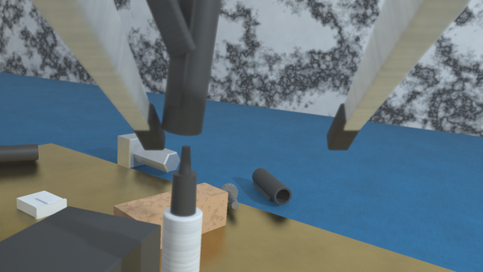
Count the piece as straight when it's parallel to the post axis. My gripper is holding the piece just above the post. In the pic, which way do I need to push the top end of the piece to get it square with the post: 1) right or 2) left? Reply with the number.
2
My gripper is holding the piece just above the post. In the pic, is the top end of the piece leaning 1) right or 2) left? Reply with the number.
1
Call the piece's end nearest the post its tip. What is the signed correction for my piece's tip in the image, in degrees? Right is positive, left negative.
4.8°
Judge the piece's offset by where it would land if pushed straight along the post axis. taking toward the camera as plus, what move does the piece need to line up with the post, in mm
-6 mm
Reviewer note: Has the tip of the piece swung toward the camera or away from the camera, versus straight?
The tip has swung 3.4° away from the camera.
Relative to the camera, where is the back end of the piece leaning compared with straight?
Toward the camera
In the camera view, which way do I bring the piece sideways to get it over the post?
To the right
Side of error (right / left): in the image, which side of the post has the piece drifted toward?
Left
